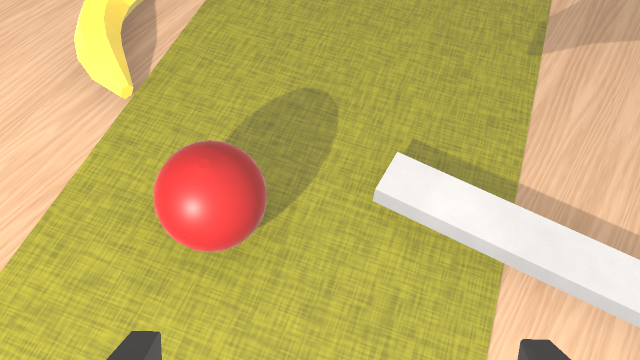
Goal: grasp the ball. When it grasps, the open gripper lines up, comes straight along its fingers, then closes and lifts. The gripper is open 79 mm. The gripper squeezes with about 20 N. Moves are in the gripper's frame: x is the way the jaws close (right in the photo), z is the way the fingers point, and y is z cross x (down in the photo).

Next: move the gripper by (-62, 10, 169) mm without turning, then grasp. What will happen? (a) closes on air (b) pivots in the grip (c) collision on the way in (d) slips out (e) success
e

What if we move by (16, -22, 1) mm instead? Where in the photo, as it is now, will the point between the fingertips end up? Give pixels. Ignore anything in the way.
(419, 266)

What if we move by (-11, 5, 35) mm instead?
(294, 299)

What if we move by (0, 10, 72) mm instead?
(328, 261)

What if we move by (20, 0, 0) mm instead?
(431, 358)

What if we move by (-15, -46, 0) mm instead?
(279, 150)
